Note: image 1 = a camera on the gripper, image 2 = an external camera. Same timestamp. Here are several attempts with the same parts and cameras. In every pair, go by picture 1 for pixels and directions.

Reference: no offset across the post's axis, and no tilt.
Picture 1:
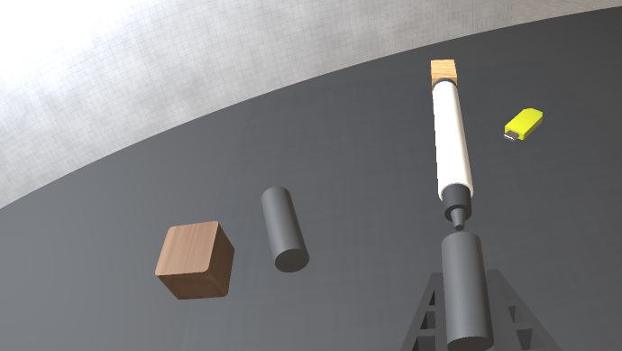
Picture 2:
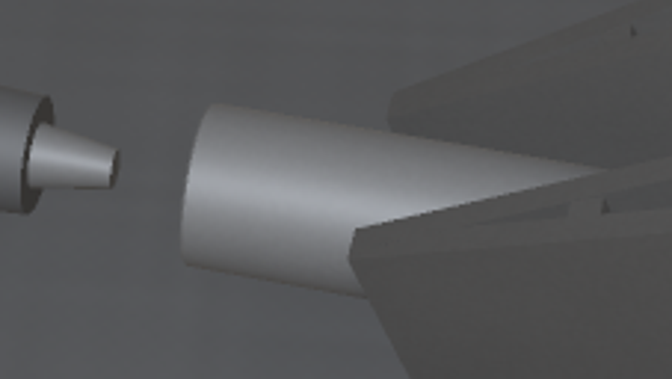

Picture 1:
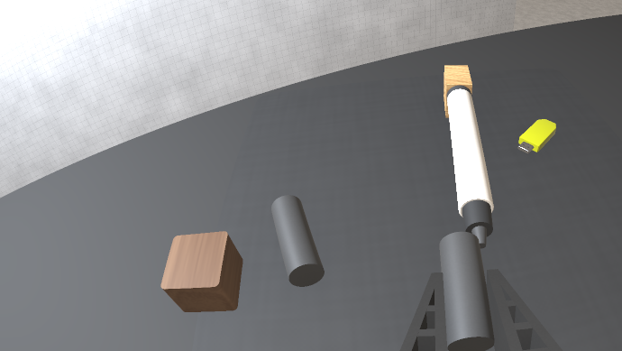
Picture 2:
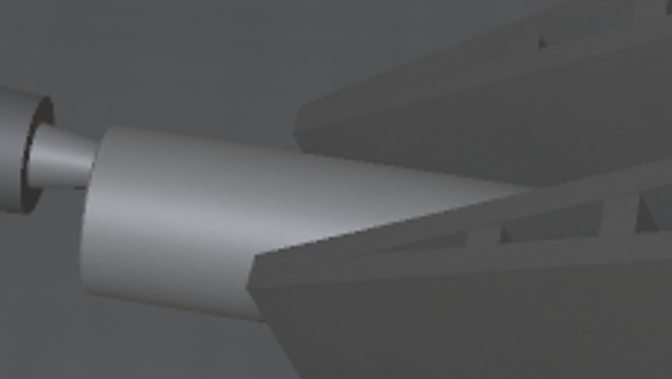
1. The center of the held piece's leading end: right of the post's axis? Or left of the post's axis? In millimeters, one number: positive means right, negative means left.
-9.1
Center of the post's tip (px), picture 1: [481, 245]
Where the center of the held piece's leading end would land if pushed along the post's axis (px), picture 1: [459, 241]

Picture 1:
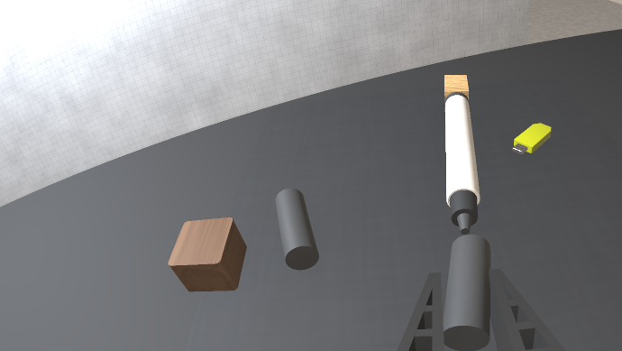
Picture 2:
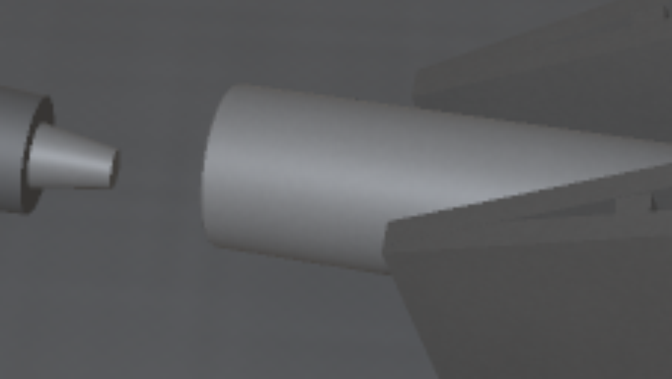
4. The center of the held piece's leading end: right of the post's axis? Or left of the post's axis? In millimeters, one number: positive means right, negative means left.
2.1
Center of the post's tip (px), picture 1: [465, 231]
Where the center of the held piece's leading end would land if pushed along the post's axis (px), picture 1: [469, 229]

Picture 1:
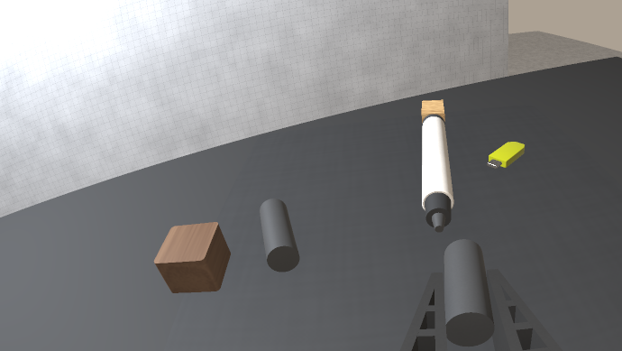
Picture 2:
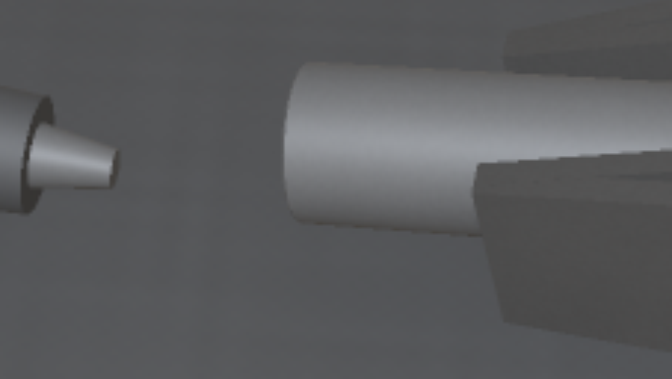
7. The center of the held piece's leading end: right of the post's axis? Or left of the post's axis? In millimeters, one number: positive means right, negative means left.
9.7
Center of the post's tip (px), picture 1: [439, 229]
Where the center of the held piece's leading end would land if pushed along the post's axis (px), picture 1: [460, 229]

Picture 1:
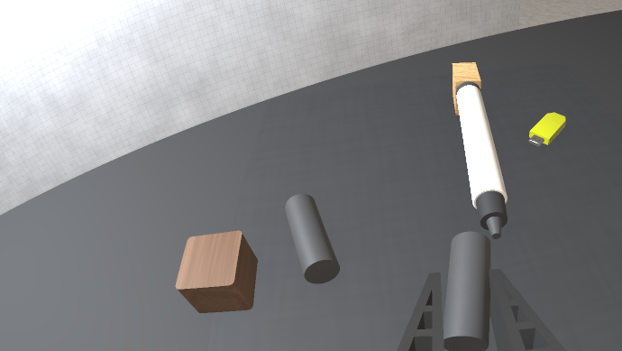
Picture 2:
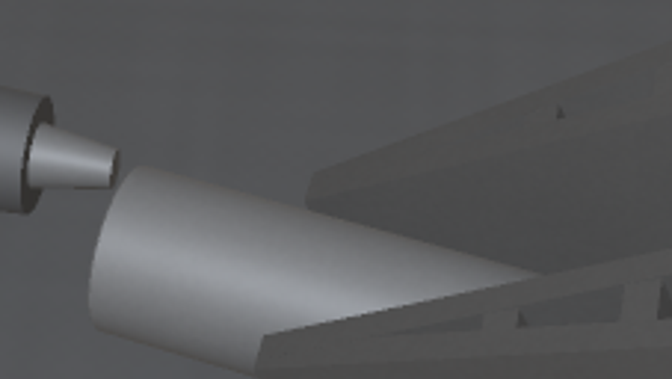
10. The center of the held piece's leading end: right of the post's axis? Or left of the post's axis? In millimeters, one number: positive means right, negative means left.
-11.0
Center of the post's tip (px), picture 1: [496, 236]
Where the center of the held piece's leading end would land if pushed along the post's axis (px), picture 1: [470, 237]

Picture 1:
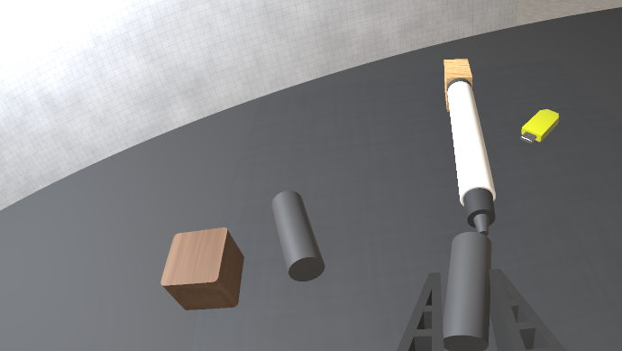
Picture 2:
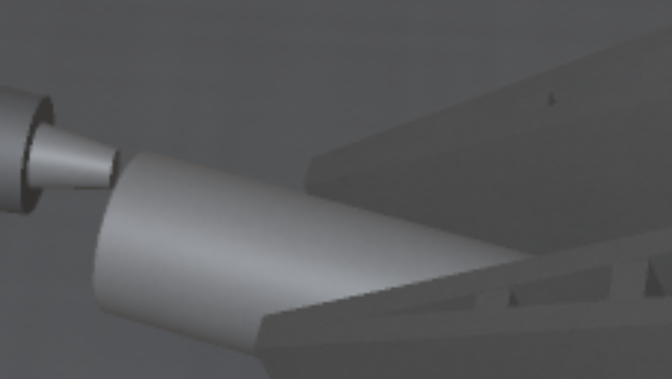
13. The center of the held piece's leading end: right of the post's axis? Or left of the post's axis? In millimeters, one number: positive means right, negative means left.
-5.4
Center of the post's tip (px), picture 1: [483, 233]
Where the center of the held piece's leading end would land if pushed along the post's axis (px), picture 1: [471, 239]
